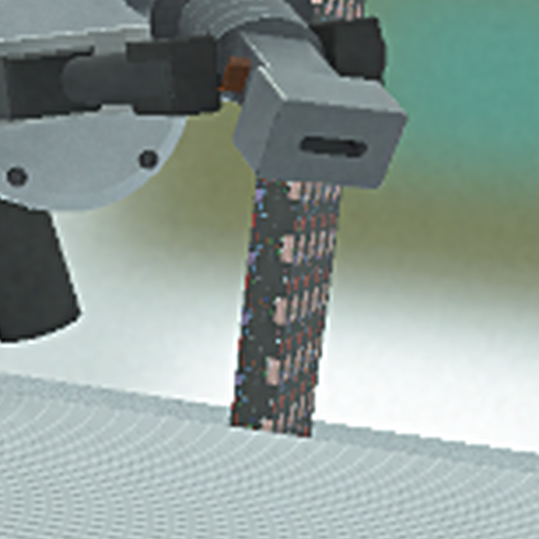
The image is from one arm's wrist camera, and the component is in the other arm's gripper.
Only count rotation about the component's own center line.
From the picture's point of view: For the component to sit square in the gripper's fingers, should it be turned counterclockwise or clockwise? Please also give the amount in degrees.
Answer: Counterclockwise, 13°

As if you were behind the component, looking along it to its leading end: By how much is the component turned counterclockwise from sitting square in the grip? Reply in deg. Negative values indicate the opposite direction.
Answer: 13
